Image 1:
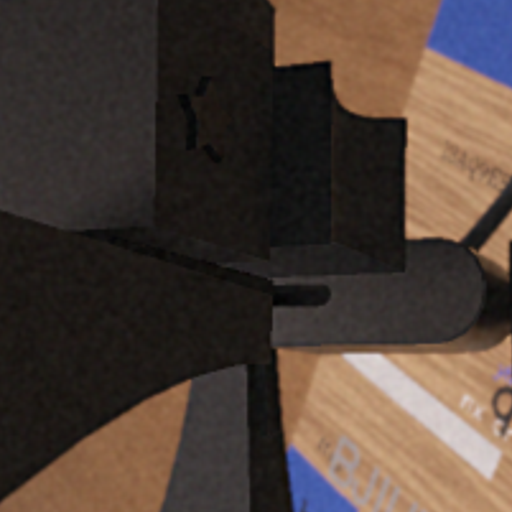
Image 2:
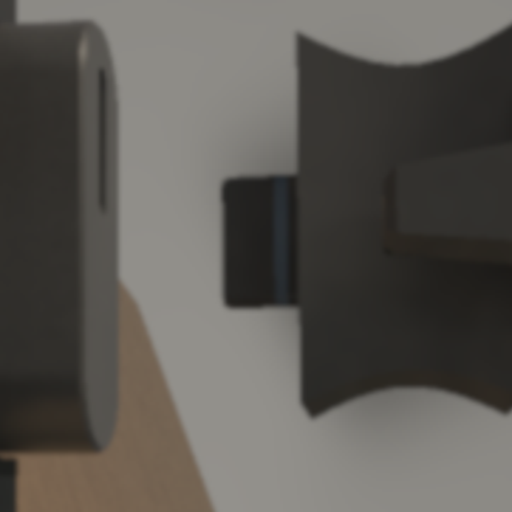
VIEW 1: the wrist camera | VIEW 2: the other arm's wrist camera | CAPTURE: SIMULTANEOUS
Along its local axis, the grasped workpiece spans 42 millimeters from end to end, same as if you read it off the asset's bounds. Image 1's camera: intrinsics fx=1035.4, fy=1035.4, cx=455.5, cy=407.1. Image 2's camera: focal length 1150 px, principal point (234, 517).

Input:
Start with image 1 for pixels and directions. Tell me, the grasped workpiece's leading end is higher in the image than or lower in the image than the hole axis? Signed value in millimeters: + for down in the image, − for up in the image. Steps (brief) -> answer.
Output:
Tip at (305, 215), hole at (286, 295)
Gap along the axis ≈ 8.9 mm
Pushed straight in, it lands at (337, 230)
Its miss has a component of 78.9 px up in the image
Scale that way ≈ 8.26 px/mm
Offset = 78.9 / 8.26 = 9.6 mm
Answer: -9.6
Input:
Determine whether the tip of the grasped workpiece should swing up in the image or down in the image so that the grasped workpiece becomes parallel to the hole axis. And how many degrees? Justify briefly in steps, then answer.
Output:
Tip at (305, 215)
30 mm back along its center line: (145, 149)
If it were straight, that would be at (148, 147)
The difference has a component of 2.7 px down in the image
At about 11.88 px/mm, that's 2.7 / 11.88 = 0.2 mm
Its rear end leans asin(0.2 / 30) = 0° that way
Answer: 0°
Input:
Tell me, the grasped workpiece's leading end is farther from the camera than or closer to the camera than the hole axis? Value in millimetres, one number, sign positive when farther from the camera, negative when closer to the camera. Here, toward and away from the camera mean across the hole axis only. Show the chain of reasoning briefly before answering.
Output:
Image 1: tip at (305, 215), hole at (286, 295)
Image 2: tip at (223, 243), hole at (102, 141)
Let g be the gap along the axis, d the offset away from image 1's camera, and s the offset downward in image 1
s ≈ -9.5 mm
In image 1 it looks 0.1 mm out along the axis: 0.47 g + 0.88 d + 0.07 s = 0.1
In image 2 it looks 9.8 mm out along the axis: 0.98 g + 0.14 d - 0.18 s = 9.8
Solving: g = 8.8 mm, d = -3.8 mm
Answer: -3.8
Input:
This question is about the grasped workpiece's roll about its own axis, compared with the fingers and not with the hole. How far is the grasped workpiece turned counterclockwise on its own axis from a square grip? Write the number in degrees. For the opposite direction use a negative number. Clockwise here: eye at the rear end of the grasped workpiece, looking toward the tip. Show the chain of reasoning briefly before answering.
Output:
Across its tip, its midline runs from (305, 226) to (305, 205)
Square in the fingers, that would run from (305, 226) to (305, 205)
So it's rolled about 0°
Answer: 0
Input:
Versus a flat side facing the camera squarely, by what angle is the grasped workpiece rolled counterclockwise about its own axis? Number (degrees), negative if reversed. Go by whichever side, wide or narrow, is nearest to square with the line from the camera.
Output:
23
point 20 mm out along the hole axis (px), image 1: (197, 272)
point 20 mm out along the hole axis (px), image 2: (350, 131)
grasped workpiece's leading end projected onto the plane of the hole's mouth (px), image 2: (123, 246)
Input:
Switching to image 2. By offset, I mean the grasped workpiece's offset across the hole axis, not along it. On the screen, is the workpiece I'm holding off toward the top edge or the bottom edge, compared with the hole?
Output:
bottom
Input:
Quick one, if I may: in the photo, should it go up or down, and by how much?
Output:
Up, 8.7 mm
